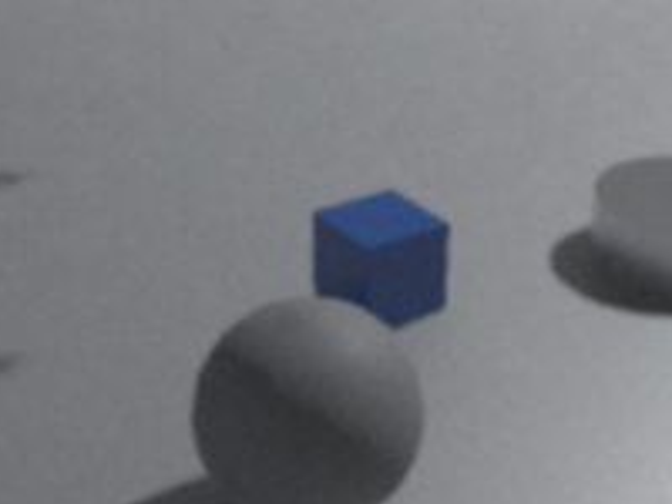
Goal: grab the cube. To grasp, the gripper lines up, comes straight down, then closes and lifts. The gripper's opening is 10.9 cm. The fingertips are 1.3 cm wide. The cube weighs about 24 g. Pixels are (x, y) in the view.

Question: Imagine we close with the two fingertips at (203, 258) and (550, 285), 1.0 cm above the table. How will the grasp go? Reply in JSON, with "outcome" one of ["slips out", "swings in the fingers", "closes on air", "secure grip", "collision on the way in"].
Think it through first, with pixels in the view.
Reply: Way in: clear.
The fingers overlap it by 2.0 cm from their tips.
Width at the pads: 4.1 cm
Once gripped, the pads press on it head-on.
Weight: about 24 g
Center of mass: (379, 260), 0.2 cm horizontally from the middle of where it's gripped
The pads can hold that.
Answer: {"outcome": "secure grip"}
